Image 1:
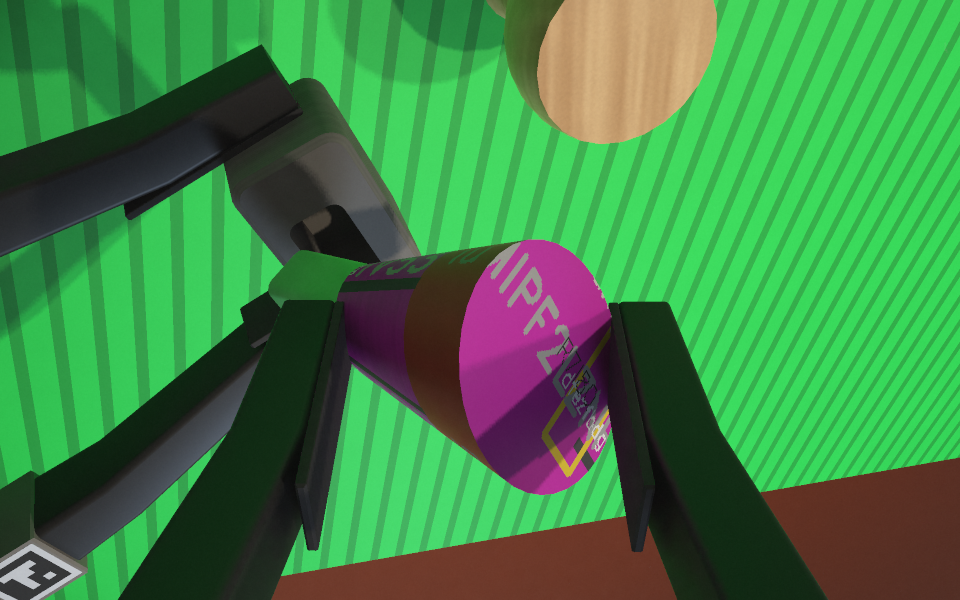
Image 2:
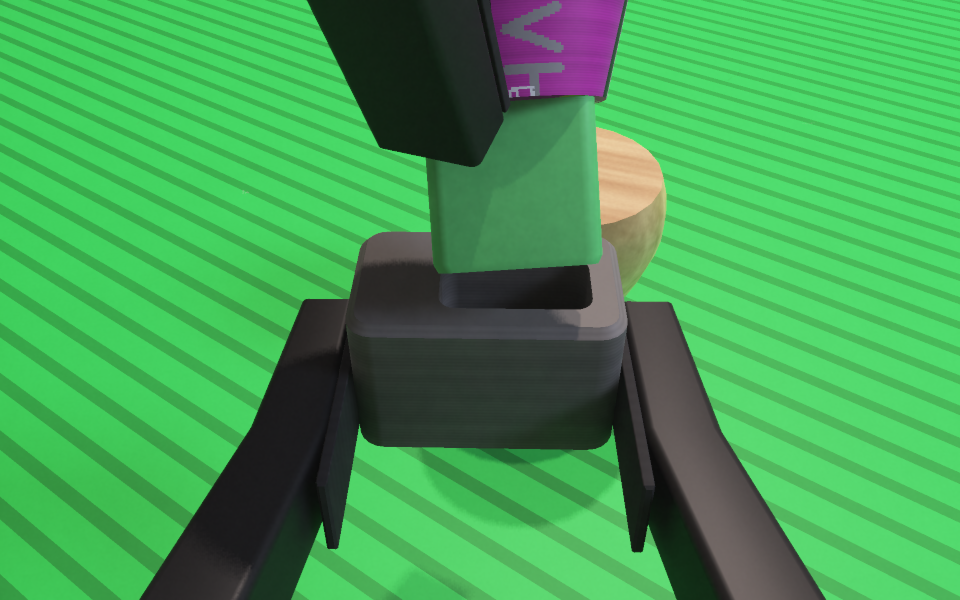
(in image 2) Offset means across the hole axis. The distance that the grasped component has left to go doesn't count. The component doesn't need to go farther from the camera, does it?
Yes, it does.
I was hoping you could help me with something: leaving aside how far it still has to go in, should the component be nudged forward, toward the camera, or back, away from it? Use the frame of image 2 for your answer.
back
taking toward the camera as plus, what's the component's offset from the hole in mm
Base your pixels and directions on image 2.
+7.6 mm
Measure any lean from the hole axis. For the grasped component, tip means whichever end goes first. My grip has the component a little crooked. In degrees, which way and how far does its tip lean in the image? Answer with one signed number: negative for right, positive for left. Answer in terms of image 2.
-6°
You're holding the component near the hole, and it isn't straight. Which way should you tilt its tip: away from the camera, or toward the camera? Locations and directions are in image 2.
away
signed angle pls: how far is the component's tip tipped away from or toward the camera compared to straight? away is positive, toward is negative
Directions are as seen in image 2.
-35°
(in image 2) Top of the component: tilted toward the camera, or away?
Away
